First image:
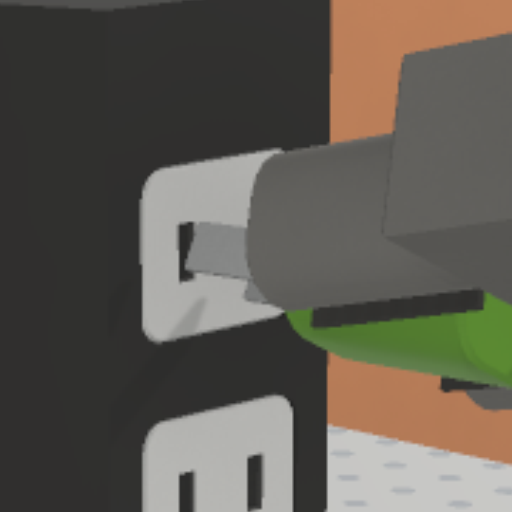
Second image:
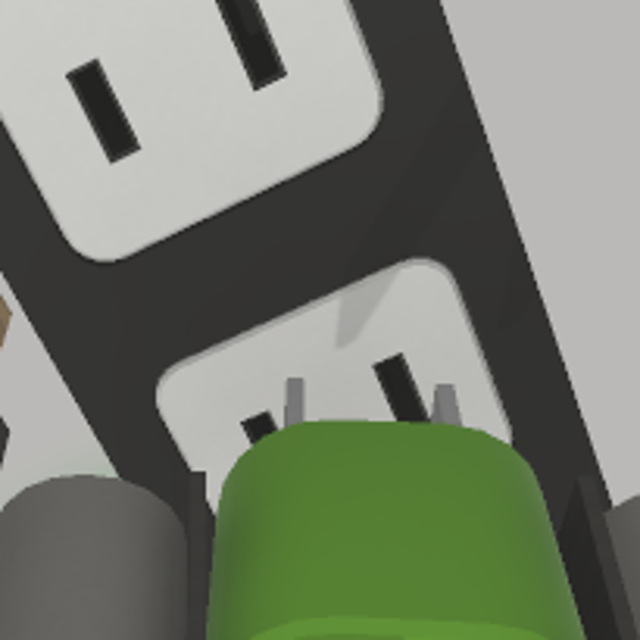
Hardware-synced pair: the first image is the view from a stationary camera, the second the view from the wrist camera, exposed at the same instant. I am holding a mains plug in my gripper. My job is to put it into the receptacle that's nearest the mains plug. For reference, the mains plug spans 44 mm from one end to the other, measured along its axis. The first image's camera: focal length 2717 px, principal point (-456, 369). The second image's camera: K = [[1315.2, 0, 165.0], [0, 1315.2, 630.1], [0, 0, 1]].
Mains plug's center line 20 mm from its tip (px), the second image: (377, 534)
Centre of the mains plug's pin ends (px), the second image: (366, 412)
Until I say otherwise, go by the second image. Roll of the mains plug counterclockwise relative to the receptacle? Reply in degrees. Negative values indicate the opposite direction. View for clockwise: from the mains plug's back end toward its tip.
-26
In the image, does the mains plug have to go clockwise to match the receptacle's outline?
No.
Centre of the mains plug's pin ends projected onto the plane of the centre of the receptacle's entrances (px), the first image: (204, 258)
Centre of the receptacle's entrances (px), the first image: (221, 245)
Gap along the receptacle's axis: 3 mm
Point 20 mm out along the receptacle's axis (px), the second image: (357, 536)
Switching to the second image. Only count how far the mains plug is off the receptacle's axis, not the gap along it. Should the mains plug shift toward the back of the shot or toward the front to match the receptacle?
Toward the back
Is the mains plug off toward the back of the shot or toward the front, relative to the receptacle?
Toward the front
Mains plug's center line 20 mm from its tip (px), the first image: (352, 280)
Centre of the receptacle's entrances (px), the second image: (335, 422)
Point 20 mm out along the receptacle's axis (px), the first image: (343, 264)
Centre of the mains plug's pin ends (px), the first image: (222, 261)
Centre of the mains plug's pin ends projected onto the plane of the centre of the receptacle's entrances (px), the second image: (362, 397)
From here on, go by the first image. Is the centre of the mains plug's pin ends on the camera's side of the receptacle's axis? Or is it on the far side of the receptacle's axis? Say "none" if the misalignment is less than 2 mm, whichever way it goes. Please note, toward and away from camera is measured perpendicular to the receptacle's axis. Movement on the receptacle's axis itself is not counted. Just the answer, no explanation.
Camera's side
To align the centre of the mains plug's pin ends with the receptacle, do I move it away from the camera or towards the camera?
Away
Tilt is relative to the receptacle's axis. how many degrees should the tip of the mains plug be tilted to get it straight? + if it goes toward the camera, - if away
-3°
